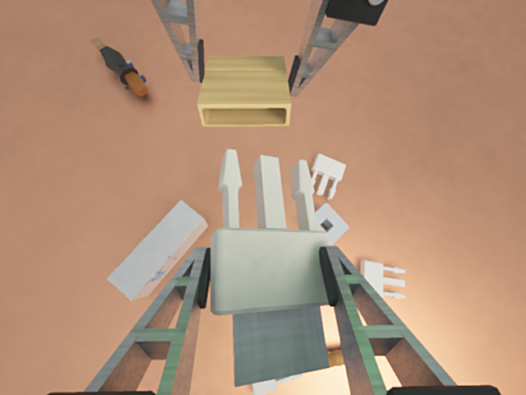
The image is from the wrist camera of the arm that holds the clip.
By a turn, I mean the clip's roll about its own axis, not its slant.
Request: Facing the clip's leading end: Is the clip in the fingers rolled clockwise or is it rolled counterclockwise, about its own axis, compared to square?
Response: Counterclockwise
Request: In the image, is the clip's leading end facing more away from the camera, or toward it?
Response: Away
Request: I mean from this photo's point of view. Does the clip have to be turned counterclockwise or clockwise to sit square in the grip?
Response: Counterclockwise
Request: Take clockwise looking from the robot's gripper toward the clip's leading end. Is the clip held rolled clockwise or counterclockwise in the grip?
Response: Clockwise
